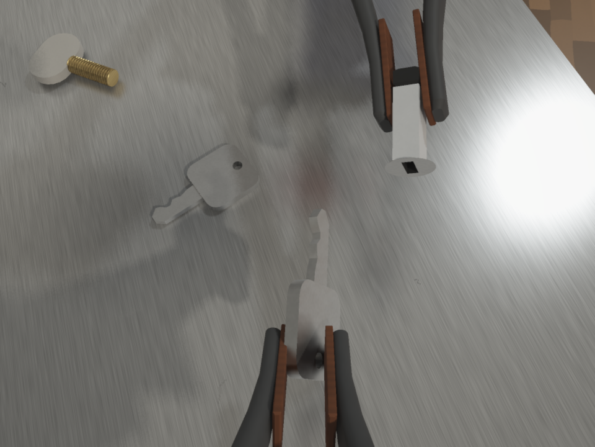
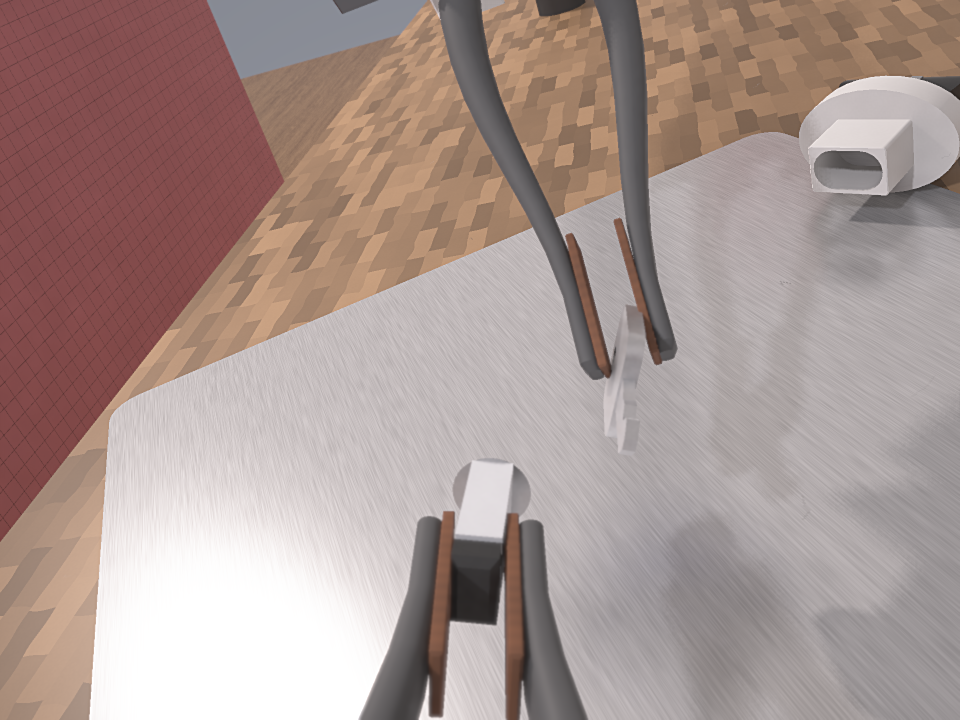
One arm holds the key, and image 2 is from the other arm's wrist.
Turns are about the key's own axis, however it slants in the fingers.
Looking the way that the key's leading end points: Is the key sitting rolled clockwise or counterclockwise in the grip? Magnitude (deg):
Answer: 28° counterclockwise

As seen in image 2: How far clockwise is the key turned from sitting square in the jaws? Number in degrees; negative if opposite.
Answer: 28

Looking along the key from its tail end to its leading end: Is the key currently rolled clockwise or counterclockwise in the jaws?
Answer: counterclockwise

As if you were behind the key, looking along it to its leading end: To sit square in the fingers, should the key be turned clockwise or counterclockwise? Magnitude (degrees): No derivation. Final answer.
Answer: 28° clockwise

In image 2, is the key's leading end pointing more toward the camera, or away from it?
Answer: toward
